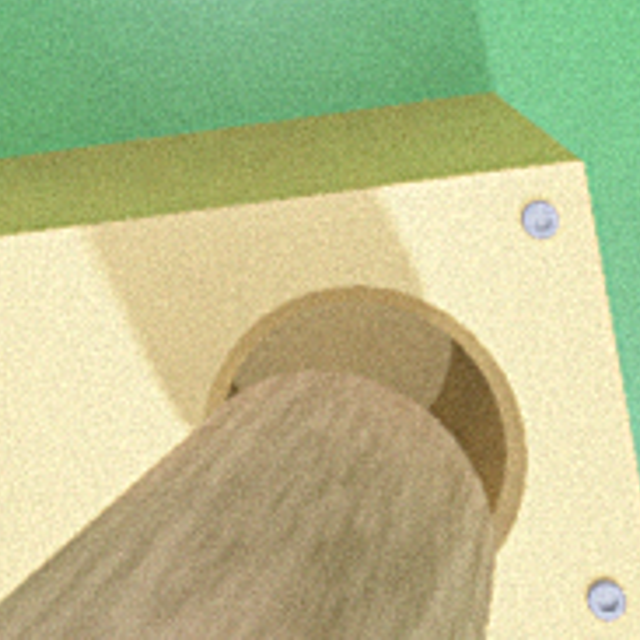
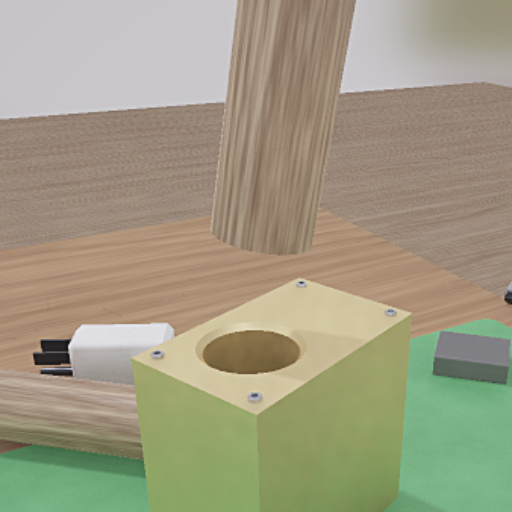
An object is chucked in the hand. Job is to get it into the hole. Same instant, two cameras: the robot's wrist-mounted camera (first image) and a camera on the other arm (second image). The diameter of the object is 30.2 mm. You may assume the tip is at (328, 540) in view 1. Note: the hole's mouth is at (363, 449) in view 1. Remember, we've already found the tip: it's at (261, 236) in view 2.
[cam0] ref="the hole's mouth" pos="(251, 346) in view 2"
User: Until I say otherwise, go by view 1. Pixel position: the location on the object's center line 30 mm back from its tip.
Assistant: (289, 612)
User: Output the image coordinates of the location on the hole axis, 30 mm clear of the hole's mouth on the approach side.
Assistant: (381, 530)
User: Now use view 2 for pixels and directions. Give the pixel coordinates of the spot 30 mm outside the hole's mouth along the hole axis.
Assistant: (248, 256)
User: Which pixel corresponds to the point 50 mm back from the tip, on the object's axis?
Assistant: (288, 59)
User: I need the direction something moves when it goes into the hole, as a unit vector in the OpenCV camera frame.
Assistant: [-0.03, 0.89, 0.46]
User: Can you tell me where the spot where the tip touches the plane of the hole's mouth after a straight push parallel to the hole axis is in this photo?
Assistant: (264, 341)
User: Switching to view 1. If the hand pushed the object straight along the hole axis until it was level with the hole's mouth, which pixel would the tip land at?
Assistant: (314, 445)
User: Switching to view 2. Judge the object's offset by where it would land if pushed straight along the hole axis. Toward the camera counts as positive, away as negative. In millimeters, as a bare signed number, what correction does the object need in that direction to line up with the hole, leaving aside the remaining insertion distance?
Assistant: 3
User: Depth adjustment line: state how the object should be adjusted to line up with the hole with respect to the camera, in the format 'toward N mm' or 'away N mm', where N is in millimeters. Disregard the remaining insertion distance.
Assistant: toward 3 mm
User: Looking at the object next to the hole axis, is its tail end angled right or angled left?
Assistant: right
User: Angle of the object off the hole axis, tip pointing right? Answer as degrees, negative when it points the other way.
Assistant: -10
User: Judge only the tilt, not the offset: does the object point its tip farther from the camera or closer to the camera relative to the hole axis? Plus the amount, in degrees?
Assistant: closer, 1°
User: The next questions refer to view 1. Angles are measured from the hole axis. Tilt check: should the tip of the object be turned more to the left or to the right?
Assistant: left
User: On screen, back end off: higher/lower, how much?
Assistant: Higher, 5°
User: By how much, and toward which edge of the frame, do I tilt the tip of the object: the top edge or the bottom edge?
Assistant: 5° toward the top edge
